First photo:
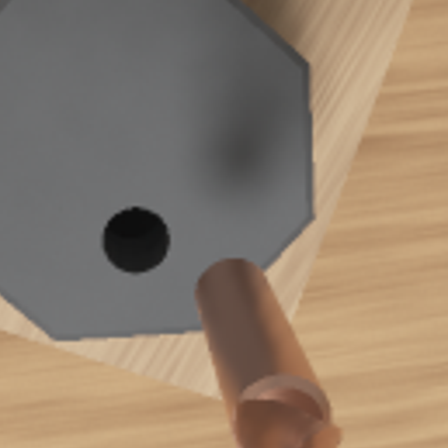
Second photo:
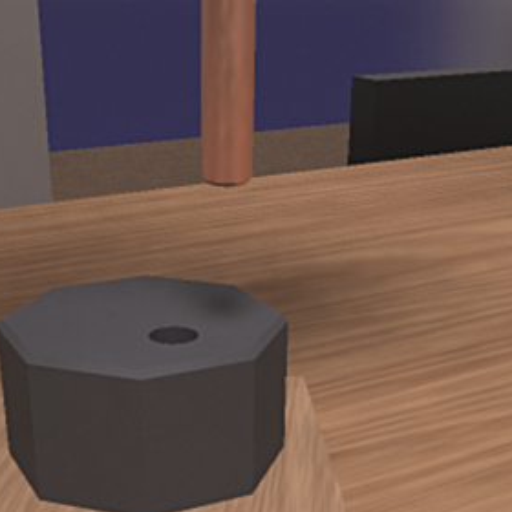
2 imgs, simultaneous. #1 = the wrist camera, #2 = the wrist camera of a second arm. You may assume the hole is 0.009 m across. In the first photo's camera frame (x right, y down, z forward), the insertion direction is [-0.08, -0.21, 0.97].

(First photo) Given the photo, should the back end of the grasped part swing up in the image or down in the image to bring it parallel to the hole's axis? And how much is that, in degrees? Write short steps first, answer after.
Leading end at [232, 292]
30 mm back along its center line: [264, 378]
If it were straight, that would be at [266, 370]
The difference has a component of 7.3 px down in the image
At about 10.29 px/mm, that's 7.3 / 10.29 = 0.7 mm
Its back end leans asin(0.7 / 30) = 1° that way, so its leading end points up in the image
Final answer: 1 degree up

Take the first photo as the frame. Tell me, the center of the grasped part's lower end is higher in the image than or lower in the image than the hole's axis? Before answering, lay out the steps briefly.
Leading end at [232, 292], hole at [136, 240]
Gap along the axis ≈ 26.6 mm
Pushed straight in, it lands at [211, 244]
Its miss has a component of 5.6 px down in the image
Scale that way ≈ 7.33 px/mm
Offset = 5.6 / 7.33 = 0.8 mm
Final answer: Lower
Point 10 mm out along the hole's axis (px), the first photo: [138, 256]
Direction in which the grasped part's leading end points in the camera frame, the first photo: [-0.08, -0.24, 0.97]
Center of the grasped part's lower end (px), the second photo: [226, 182]
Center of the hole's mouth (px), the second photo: [173, 335]
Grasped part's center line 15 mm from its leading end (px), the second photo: [227, 90]
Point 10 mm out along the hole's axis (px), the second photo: [172, 281]
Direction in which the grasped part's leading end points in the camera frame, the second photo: [-0.01, 0.89, 0.46]
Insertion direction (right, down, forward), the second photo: [-0.01, 0.90, 0.44]
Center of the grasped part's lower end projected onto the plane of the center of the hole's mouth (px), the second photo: [226, 329]

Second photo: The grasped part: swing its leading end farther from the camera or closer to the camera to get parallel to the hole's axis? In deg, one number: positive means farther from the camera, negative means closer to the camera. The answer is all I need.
-1

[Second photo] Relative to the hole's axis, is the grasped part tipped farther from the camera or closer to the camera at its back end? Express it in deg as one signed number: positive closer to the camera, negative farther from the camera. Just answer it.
1
